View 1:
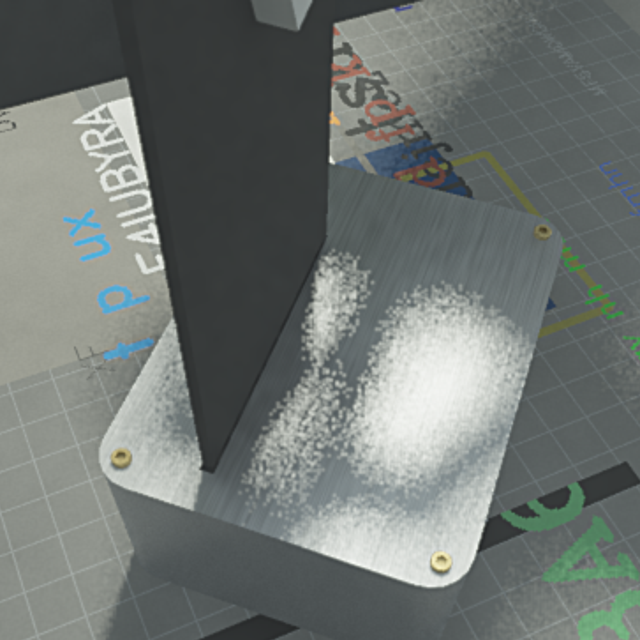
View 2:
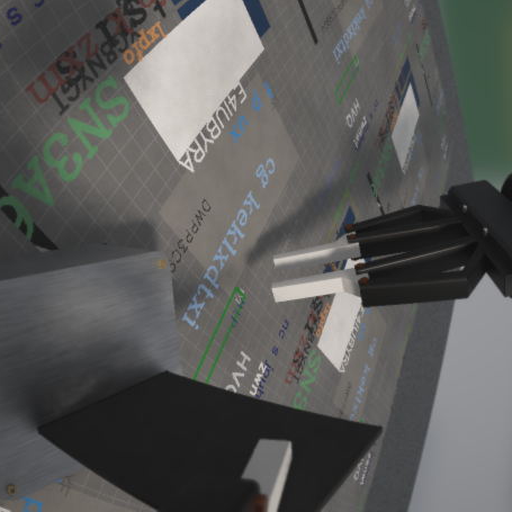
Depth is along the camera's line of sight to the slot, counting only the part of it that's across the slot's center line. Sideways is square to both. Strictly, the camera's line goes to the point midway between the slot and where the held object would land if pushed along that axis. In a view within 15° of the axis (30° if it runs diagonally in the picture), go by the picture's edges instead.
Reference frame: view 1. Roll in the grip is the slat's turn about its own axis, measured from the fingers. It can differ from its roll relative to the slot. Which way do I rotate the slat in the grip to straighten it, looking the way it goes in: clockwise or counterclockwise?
clockwise

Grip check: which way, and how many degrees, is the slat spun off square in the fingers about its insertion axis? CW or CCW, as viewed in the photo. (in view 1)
CCW 2°

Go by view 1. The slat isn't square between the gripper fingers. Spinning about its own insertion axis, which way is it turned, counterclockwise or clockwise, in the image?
counterclockwise
